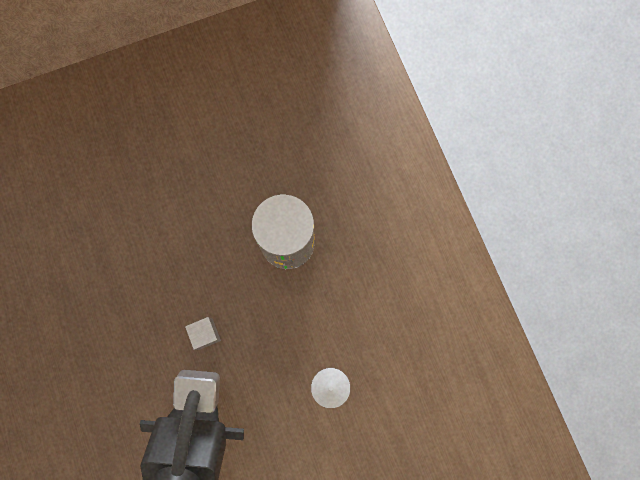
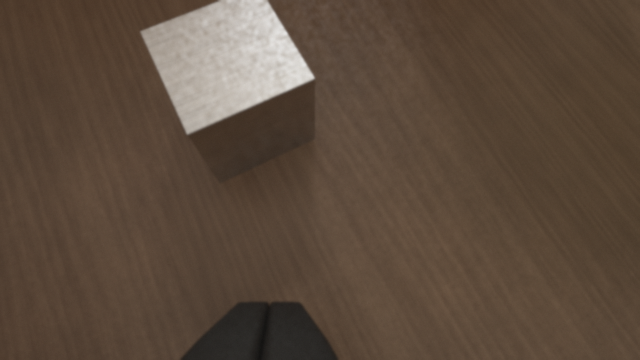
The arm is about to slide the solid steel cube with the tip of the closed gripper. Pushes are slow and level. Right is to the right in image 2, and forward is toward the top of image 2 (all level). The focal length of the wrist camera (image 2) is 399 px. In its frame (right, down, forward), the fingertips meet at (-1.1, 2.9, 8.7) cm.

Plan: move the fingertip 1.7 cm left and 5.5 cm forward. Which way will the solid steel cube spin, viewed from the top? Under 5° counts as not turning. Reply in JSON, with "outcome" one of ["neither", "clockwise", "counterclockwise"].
{"outcome": "clockwise"}
